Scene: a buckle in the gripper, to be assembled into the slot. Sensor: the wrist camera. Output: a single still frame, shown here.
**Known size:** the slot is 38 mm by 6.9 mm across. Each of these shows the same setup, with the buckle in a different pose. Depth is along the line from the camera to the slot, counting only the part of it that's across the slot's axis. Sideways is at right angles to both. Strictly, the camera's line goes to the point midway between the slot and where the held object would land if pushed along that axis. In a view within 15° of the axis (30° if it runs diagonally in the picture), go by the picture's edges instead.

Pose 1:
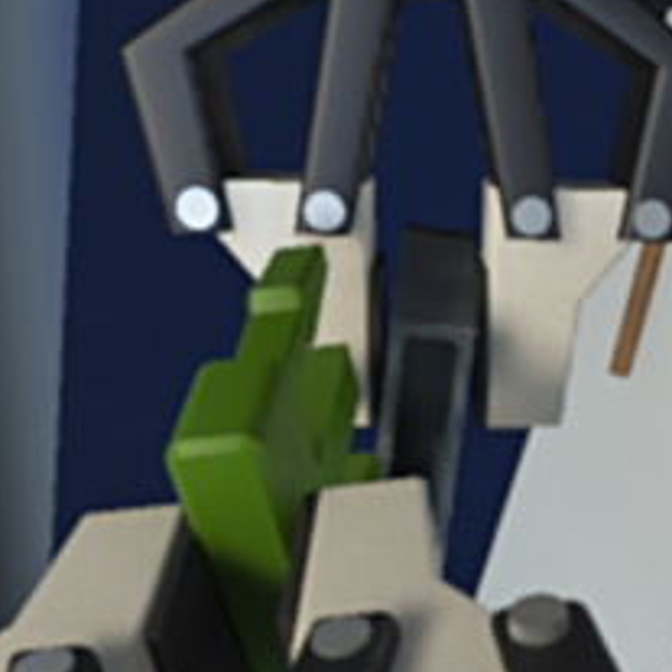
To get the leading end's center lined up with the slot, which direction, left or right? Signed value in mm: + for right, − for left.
12
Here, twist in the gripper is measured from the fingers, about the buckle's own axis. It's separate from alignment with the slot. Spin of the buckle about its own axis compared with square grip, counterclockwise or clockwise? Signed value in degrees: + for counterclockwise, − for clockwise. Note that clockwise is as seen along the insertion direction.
2
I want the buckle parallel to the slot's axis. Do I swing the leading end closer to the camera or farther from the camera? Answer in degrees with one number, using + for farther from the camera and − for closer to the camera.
6
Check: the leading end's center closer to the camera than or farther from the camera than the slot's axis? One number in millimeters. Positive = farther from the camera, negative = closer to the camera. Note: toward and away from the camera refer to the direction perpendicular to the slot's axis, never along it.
-14
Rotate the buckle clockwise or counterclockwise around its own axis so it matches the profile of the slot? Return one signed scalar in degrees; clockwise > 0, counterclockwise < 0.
17
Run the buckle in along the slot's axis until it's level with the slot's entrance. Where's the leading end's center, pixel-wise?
x=332, y=361

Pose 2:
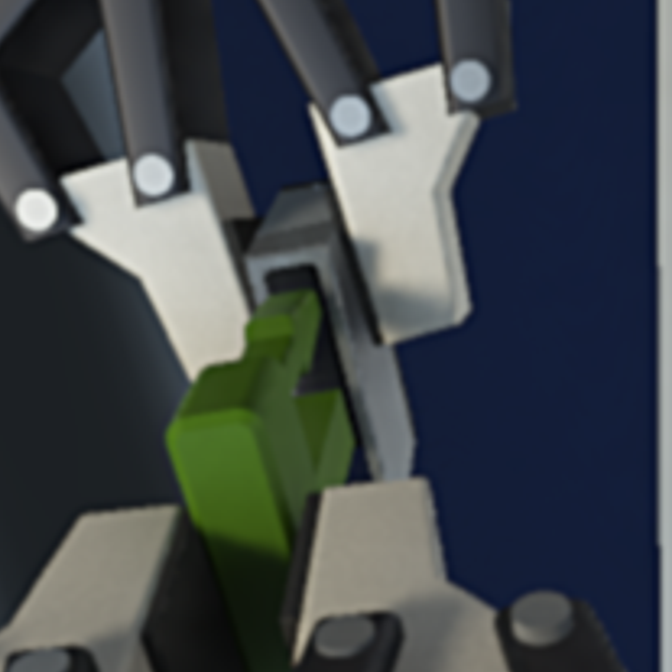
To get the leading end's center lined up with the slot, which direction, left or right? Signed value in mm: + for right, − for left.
0
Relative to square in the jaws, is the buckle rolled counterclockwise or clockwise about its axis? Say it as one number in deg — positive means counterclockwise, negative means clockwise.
4
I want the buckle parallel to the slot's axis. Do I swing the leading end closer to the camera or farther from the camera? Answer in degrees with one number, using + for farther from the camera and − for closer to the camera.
0
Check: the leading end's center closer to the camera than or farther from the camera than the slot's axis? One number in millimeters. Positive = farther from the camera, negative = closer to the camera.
0
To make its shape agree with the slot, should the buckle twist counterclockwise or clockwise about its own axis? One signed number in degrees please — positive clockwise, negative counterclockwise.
0
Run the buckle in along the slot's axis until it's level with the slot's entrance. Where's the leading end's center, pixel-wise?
x=326, y=406

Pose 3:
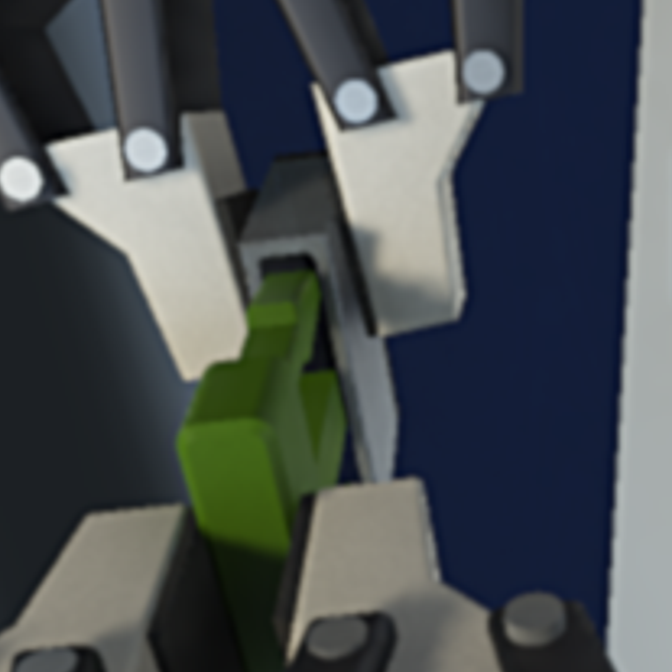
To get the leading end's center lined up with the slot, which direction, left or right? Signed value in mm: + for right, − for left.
0
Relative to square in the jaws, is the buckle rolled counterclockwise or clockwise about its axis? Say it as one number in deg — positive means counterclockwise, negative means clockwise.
0
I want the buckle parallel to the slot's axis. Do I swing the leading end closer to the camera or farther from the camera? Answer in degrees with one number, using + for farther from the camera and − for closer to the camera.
0
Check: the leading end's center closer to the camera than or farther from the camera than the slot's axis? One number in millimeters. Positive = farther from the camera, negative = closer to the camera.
0
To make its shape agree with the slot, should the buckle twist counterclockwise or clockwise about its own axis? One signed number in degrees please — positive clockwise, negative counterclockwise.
0
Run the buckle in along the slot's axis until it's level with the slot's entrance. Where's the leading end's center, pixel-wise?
x=316, y=397

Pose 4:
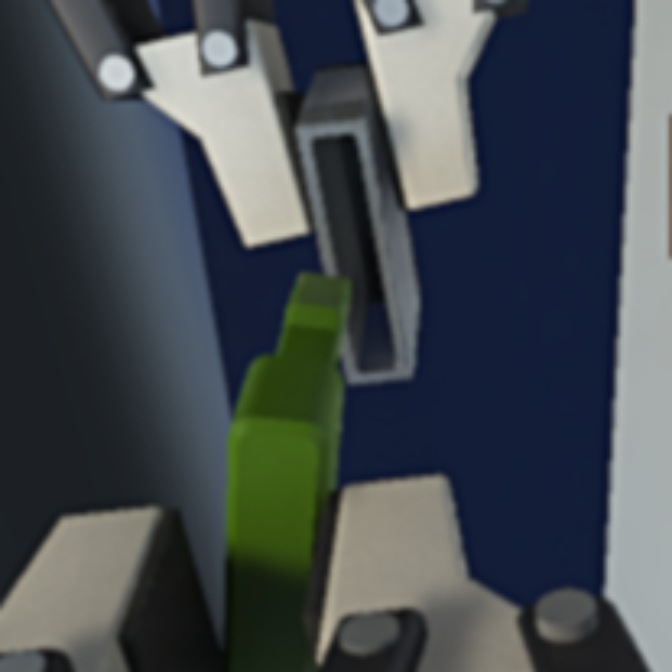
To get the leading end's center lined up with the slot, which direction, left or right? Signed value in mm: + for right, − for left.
1
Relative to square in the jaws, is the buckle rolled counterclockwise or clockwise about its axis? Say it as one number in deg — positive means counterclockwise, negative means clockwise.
-14
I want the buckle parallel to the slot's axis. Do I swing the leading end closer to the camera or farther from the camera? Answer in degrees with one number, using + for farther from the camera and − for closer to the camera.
-1
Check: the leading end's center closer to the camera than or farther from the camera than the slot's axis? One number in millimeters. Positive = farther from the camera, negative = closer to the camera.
2
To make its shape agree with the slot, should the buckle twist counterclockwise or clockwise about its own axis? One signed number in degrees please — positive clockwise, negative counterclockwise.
-14
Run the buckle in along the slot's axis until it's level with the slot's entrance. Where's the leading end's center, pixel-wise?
x=345, y=272

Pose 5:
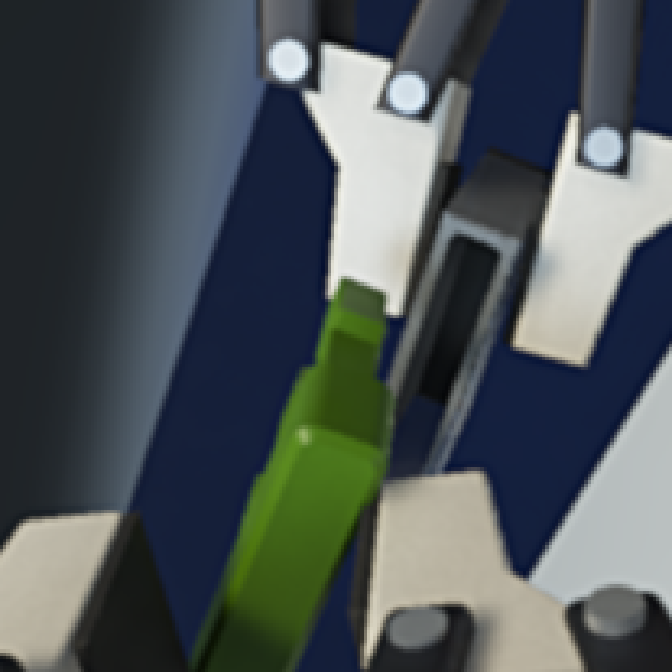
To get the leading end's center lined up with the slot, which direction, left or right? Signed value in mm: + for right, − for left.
11
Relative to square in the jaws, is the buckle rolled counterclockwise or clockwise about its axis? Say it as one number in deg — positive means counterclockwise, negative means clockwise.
-31
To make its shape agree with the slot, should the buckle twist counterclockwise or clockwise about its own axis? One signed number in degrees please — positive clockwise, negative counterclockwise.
-5
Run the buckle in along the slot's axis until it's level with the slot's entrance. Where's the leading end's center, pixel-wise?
x=343, y=361

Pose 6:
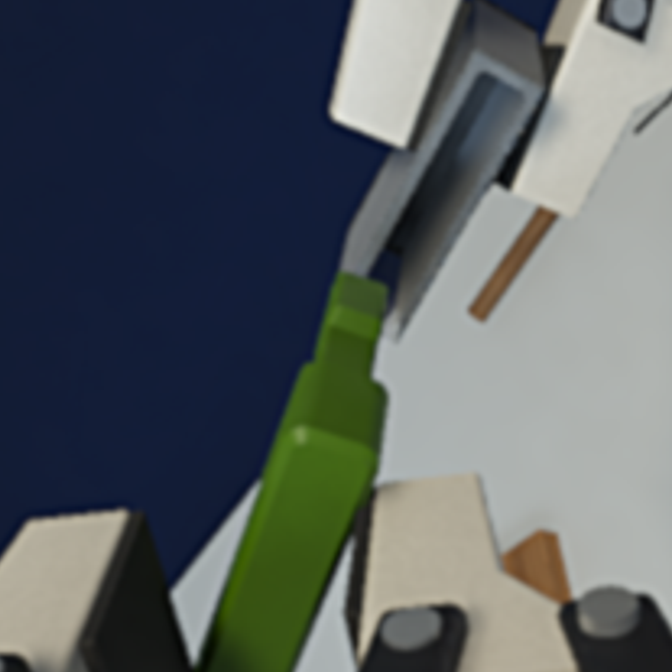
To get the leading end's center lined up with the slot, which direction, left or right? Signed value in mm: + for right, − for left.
11
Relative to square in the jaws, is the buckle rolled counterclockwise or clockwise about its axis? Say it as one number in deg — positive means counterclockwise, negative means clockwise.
-29
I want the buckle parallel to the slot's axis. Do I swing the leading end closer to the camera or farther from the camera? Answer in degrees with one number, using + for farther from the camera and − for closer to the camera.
1
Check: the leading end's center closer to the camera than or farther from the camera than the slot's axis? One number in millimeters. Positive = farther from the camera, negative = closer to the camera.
18
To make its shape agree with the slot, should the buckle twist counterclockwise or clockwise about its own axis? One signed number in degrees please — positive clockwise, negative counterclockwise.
8
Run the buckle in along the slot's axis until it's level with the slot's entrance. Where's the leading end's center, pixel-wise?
x=337, y=314

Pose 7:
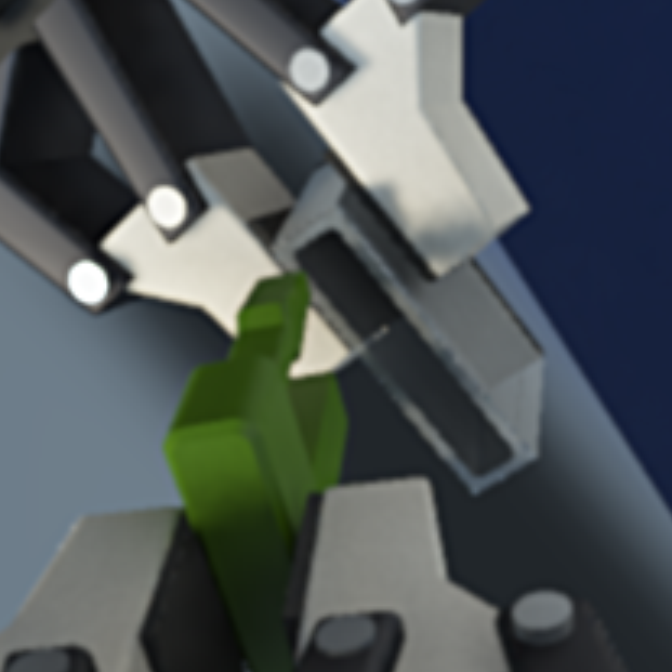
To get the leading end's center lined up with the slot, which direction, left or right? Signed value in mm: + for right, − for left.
9
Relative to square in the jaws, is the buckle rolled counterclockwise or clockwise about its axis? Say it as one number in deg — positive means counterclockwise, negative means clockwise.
4
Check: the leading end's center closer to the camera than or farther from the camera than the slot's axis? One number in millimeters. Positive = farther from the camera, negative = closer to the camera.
7
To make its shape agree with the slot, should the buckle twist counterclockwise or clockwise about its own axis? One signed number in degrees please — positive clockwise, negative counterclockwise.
-25
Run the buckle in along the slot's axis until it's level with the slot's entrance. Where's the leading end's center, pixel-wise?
x=322, y=383

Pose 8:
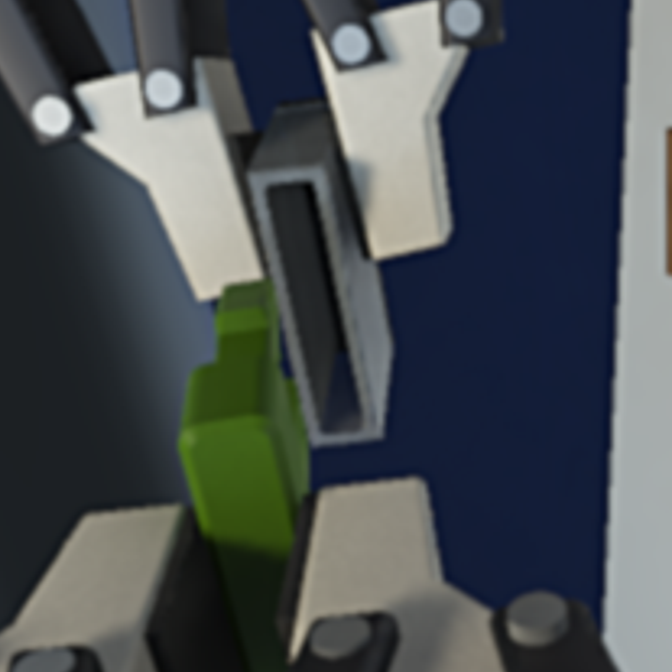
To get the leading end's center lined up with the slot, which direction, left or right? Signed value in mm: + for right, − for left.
2
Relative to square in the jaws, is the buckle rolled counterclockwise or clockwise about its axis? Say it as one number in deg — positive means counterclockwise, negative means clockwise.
0
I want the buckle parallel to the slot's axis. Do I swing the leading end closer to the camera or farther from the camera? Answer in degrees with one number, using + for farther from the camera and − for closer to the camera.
-3
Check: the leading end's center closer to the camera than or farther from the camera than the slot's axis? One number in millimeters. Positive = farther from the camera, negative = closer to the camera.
3
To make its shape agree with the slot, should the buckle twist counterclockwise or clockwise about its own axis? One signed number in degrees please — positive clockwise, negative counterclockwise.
0
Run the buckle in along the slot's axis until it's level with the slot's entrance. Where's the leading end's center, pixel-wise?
x=298, y=327
